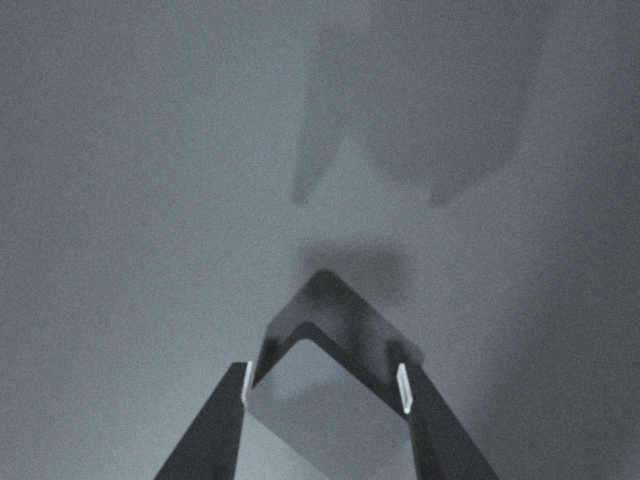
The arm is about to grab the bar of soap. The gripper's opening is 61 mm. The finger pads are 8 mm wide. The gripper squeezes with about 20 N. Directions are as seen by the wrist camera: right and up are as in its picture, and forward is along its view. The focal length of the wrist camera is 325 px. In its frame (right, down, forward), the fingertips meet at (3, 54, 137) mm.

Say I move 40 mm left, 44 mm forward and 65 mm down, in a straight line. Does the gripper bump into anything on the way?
Yes.

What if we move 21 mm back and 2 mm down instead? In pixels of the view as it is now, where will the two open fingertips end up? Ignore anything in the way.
(241, 396) and (412, 398)

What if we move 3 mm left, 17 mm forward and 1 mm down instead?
(255, 354) and (384, 356)

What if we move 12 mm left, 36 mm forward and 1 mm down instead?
(243, 343) and (358, 345)

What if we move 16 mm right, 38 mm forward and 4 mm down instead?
(298, 346) and (411, 348)

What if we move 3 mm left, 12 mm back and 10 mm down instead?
(238, 406) and (396, 408)

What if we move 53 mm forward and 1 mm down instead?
(272, 334) and (376, 335)

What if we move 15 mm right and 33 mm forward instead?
(295, 342) and (412, 344)
